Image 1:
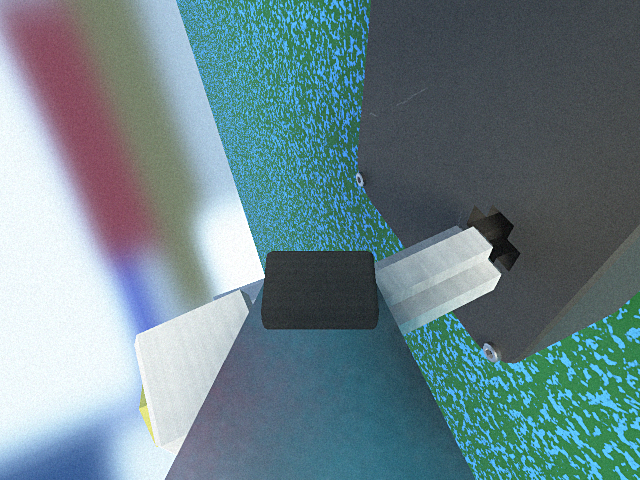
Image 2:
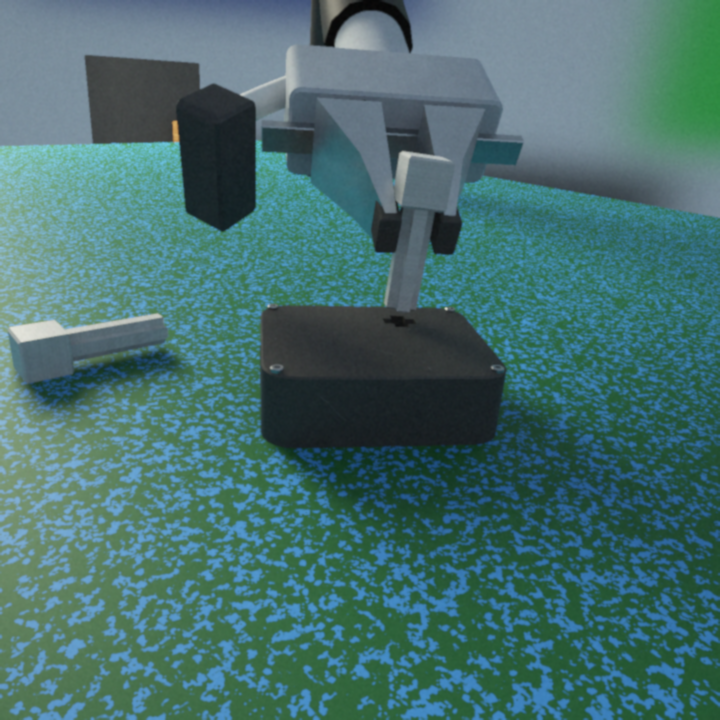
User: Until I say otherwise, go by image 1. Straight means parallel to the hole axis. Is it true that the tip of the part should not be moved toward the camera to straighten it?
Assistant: Yes
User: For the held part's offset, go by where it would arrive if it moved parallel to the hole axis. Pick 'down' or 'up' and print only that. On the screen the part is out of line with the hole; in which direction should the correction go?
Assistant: up
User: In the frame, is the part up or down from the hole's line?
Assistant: It's down from the line in the frame.
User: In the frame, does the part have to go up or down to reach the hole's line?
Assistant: It has to go up in the frame.
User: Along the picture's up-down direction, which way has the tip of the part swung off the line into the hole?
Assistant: Upward
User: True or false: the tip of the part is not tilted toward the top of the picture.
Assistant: False
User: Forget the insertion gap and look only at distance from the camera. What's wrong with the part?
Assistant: Too close to the camera.
